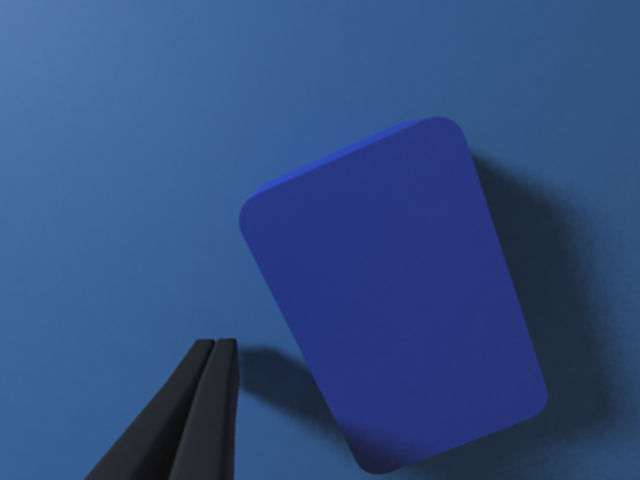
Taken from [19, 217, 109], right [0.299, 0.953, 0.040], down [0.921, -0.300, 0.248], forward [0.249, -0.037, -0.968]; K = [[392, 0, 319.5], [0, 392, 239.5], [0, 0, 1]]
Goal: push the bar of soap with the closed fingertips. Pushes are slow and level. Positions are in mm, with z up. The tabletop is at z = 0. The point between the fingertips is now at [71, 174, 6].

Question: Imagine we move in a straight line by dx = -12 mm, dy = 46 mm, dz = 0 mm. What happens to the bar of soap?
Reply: It slides, and turns clockwise by about 20° (seen from above).

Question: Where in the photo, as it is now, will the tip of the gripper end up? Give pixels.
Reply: [358, 278]

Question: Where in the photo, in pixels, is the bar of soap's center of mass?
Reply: [394, 297]
